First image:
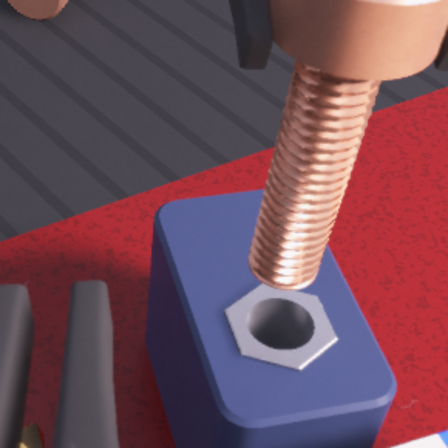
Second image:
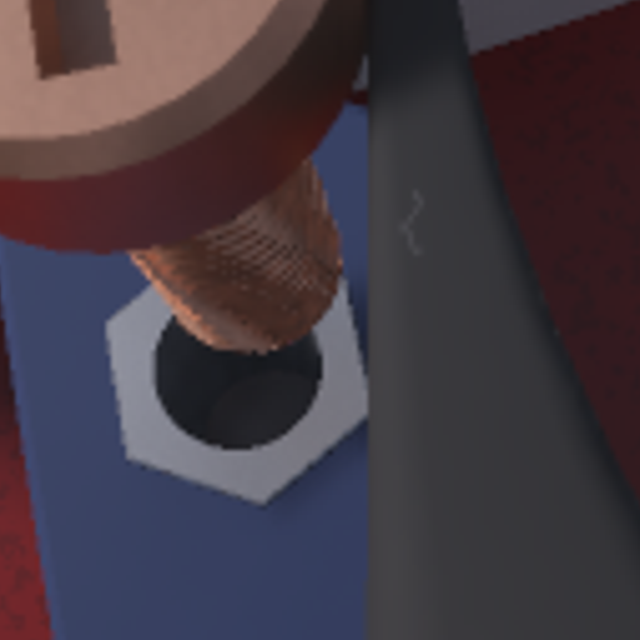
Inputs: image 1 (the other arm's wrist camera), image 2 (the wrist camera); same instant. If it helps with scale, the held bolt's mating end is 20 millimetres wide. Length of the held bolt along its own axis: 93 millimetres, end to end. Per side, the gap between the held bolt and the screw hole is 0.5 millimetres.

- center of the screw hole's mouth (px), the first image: (280, 323)
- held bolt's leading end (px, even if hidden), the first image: (282, 266)
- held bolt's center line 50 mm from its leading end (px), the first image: (324, 119)
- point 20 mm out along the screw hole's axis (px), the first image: (291, 278)
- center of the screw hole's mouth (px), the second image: (237, 367)
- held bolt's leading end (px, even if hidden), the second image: (253, 268)
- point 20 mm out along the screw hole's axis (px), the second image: (218, 330)
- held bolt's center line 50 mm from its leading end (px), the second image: (171, 114)
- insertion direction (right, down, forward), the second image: [0.08, 0.43, 0.90]
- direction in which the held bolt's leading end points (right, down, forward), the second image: [0.12, 0.43, 0.90]
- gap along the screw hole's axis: 3.00 cm
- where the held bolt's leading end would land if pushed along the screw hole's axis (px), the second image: (278, 330)
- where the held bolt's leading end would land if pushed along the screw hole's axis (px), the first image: (266, 335)

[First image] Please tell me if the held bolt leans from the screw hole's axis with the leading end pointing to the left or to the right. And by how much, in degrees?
left, 2°

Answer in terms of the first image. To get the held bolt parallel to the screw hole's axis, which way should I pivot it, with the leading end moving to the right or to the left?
right

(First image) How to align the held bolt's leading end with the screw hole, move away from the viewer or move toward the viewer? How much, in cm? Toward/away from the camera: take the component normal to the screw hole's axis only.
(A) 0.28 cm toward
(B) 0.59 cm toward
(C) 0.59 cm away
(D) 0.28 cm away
C

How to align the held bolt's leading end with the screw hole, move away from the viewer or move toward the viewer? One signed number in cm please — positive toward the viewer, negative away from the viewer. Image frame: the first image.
-0.59
